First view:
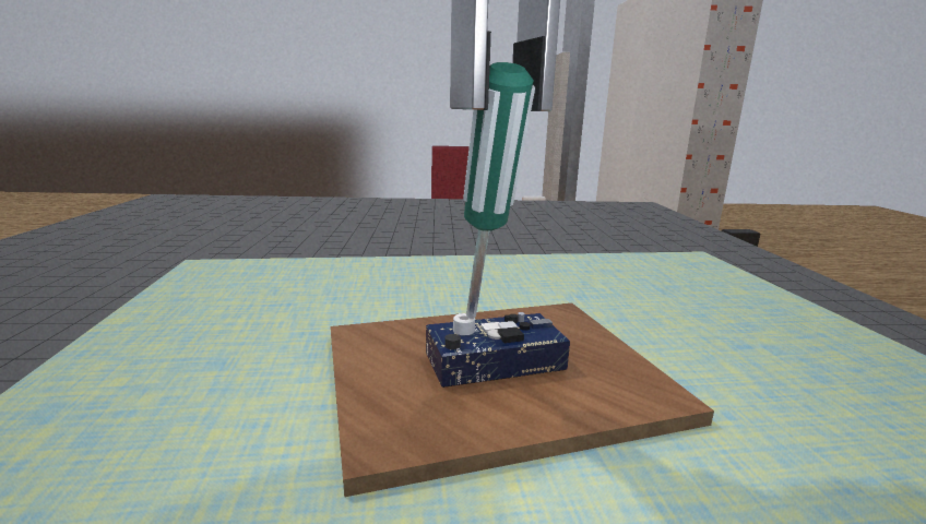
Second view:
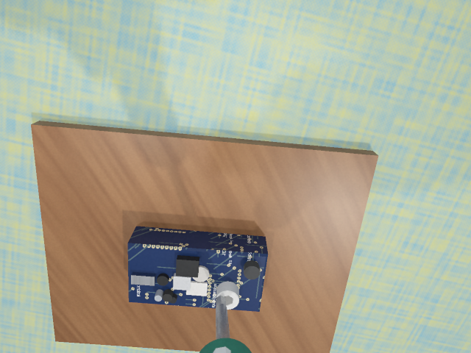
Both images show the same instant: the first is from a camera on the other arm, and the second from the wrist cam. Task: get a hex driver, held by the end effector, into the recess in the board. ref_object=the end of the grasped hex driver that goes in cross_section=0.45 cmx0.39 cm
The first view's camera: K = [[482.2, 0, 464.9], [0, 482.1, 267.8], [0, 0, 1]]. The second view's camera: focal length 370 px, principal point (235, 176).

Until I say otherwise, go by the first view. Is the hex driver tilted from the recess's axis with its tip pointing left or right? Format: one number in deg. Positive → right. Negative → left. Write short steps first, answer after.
Tip at (470, 315)
50 mm back along its center line: (484, 223)
If it were straight, that would be at (474, 205)
The difference has a component of 10.2 px right
At about 2.5 px/mm, that's 10.2 / 2.5 = 4.1 mm
Its tail end leans asin(4.1 / 50) = 5° that way, so its tip points left
Final answer: -5
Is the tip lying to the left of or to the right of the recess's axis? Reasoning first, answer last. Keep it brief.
Tip at (470, 315), recess at (464, 317)
Gap along the axis ≈ 0.8 mm
Pushed straight in, it lands at (470, 317)
Its miss has a component of 6.5 px right
Scale that way ≈ 2.22 px/mm
Offset = 6.5 / 2.22 = 2.9 mm
Final answer: Right
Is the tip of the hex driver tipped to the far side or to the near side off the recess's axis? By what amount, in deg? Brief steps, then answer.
If it were straight, the hex driver would be seen about 66° from end-on
It's seen about 46° from end-on
Its tail end leans 66 - 46 = 20° to the near side, so its tip points to the far side
Final answer: 20° to the far side
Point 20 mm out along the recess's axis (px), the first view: (465, 275)
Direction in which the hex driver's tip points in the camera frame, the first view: [-0.10, 0.77, 0.63]
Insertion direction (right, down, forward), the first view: [-0.03, 0.95, 0.31]
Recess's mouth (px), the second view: (227, 300)
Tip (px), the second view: (220, 300)
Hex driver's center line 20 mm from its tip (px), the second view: (221, 319)
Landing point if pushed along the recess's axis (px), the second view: (220, 298)
